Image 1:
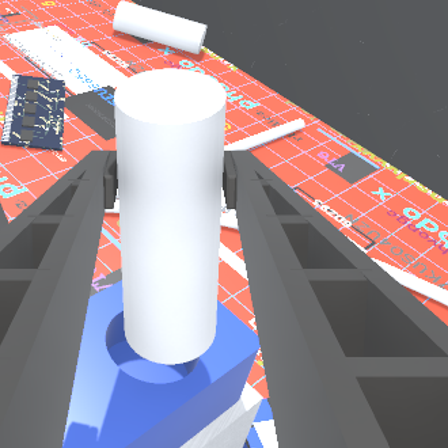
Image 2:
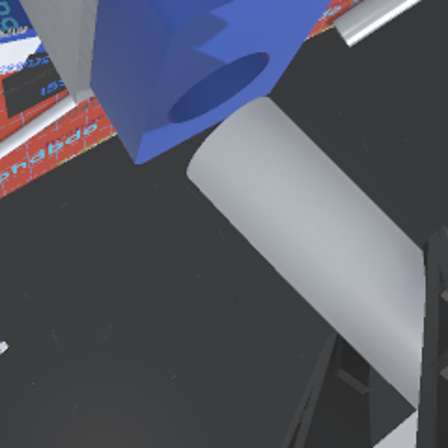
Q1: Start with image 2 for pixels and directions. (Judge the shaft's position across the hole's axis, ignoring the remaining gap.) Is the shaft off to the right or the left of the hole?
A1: It's off to the left.
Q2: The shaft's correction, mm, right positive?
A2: 4 mm
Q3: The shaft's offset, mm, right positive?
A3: -4 mm
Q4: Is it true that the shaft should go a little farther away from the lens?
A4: Yes
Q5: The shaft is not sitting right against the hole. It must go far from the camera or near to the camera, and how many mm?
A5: Far from the camera, by 3 mm.
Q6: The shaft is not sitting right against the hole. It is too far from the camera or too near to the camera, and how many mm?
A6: Too near to the camera, by 3 mm.
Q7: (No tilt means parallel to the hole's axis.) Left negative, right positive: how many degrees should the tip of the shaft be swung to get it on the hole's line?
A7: 11°
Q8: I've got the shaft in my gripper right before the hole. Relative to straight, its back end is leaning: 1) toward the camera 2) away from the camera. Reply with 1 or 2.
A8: 1
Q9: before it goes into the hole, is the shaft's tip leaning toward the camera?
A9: no
